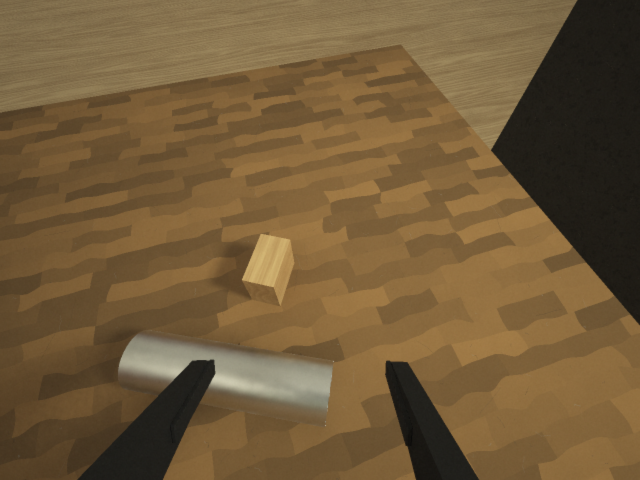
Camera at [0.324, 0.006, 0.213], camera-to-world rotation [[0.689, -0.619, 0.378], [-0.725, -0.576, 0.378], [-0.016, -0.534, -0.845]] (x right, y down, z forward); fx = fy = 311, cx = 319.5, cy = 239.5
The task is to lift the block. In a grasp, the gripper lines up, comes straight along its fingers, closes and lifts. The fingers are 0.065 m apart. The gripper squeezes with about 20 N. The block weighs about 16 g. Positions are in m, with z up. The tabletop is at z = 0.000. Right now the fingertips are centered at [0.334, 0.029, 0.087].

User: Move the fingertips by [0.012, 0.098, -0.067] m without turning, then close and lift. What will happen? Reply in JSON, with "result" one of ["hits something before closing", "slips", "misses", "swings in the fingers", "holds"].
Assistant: {"result": "hits something before closing"}
